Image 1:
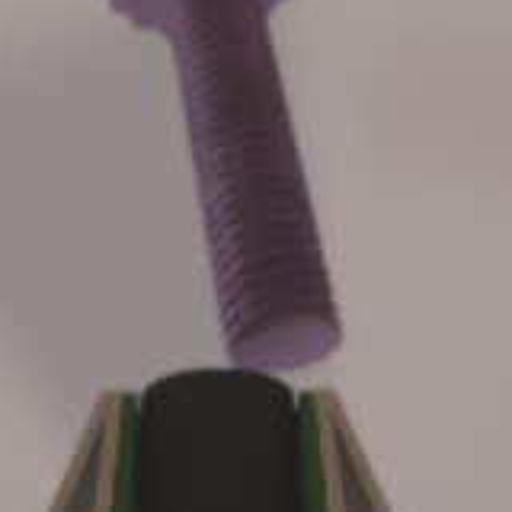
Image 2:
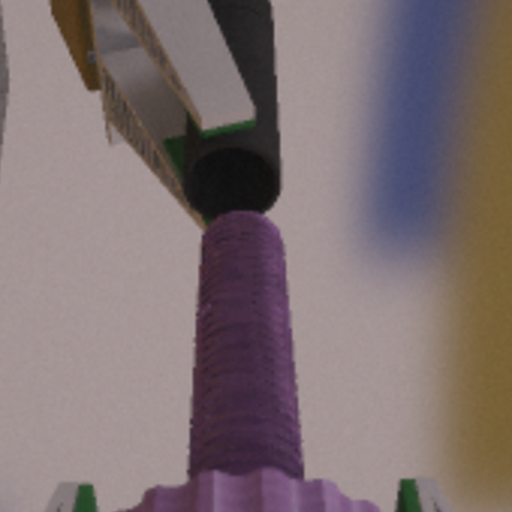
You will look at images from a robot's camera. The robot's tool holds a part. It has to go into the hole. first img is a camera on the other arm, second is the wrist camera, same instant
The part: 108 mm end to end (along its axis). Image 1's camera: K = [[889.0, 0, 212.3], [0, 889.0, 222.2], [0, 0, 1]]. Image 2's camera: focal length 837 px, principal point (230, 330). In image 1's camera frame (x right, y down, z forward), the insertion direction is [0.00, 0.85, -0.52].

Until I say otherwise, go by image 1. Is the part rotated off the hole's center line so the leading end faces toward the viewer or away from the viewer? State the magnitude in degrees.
0°
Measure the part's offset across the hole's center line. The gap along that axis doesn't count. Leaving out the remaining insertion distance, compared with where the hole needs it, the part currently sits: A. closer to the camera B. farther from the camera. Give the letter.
B
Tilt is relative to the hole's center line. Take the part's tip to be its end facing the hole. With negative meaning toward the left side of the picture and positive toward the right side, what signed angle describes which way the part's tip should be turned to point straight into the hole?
-8°
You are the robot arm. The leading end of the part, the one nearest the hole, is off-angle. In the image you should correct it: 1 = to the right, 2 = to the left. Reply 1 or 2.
2
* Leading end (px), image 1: (285, 350)
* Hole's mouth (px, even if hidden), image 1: (218, 396)
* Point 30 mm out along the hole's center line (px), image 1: (216, 229)
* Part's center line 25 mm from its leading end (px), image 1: (258, 220)
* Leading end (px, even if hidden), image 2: (242, 244)
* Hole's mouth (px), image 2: (231, 185)
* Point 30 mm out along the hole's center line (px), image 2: (230, 272)
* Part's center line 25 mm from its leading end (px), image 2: (243, 307)
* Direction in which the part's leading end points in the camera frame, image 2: [0.00, -0.62, 0.78]
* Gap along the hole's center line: 8 mm
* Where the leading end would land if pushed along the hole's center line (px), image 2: (242, 221)
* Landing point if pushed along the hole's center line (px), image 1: (288, 400)
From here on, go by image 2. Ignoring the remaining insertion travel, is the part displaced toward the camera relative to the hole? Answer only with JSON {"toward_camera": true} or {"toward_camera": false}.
{"toward_camera": false}
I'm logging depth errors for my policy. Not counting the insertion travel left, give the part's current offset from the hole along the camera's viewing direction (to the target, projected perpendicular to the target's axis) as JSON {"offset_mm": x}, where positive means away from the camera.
{"offset_mm": 11}
